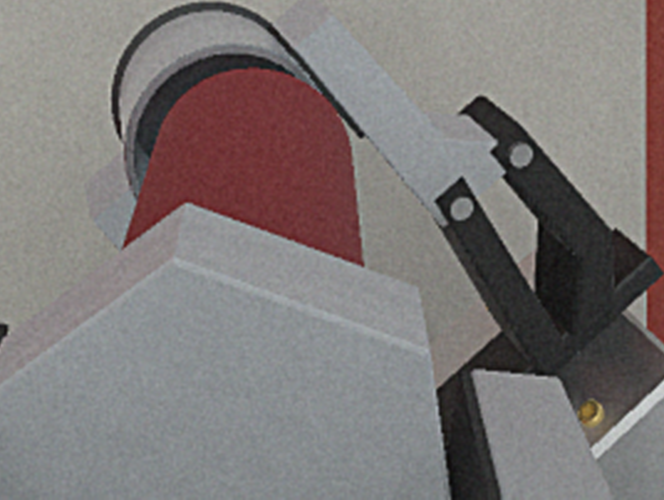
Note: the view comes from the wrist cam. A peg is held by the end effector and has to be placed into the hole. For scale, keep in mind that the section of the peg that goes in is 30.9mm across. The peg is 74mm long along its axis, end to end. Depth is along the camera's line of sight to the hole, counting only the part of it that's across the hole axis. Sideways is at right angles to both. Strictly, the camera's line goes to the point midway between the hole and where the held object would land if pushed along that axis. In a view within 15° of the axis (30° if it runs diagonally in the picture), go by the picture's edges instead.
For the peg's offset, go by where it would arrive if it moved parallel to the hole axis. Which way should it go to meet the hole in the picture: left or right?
Left

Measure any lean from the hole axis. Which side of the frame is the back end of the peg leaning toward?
Left

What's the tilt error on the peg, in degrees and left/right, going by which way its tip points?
13° right

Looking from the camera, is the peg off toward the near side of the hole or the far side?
Far side

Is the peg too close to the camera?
No.

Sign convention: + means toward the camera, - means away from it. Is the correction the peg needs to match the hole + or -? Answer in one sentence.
The correction is +.

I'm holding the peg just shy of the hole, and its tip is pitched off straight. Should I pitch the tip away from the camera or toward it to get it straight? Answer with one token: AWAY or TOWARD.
AWAY

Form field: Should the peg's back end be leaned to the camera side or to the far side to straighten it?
The back end should be leaned 3° to the camera side.

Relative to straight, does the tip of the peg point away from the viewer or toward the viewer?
toward
